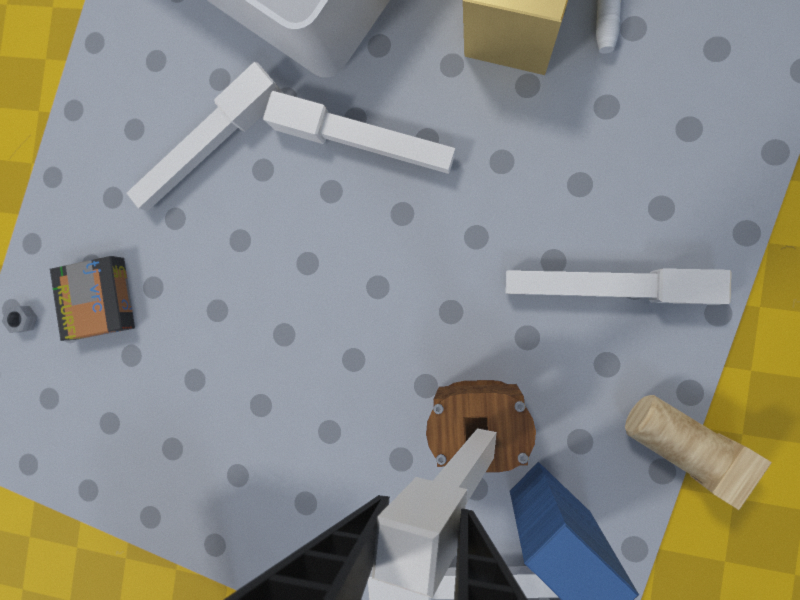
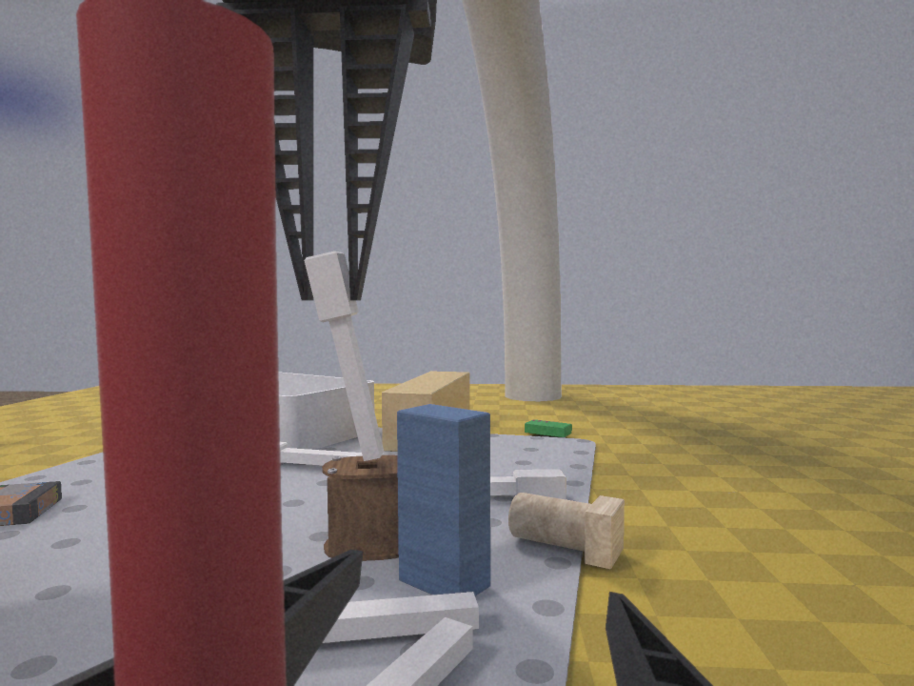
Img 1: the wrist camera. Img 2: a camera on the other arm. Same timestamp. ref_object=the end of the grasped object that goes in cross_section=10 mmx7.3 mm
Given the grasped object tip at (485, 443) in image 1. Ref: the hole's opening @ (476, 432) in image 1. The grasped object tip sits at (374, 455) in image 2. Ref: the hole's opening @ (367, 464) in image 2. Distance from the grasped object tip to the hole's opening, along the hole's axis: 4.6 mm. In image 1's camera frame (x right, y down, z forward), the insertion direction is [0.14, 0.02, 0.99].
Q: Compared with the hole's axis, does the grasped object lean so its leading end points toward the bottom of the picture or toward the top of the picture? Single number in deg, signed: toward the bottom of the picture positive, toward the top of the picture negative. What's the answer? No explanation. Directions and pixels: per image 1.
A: -1
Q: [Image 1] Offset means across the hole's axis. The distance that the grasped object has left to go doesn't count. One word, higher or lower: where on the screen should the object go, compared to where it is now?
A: higher
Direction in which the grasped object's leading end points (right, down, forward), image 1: [0.35, -0.01, 0.94]
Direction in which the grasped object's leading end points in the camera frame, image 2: [0.22, 0.97, 0.11]
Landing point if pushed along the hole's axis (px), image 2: (374, 466)
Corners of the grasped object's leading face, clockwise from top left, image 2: (368, 454), (384, 450), (380, 457), (363, 461)
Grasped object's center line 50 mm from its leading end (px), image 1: (451, 490)
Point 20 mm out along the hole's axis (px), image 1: (477, 446)
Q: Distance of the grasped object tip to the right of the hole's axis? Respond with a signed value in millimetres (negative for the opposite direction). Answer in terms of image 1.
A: +3.2
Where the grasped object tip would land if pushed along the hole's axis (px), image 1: (485, 440)
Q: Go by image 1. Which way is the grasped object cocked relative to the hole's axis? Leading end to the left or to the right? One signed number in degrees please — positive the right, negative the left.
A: +13
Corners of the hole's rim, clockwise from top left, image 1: (464, 418), (487, 417), (489, 447), (466, 447)
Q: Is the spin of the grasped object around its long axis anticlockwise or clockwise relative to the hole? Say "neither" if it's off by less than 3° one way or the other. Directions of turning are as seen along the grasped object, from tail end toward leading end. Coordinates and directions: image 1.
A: Clockwise
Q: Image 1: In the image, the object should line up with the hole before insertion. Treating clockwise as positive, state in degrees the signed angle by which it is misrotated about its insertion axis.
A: +9°
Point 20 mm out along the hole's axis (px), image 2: (366, 420)
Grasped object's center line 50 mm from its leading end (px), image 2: (346, 346)
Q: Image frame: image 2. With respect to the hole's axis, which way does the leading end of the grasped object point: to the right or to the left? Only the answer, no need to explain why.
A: Right
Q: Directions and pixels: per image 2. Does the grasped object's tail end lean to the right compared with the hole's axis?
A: No
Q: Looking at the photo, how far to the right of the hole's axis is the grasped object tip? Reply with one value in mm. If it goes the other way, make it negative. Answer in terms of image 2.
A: +3.0
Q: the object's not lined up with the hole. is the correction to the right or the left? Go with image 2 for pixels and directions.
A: to the left
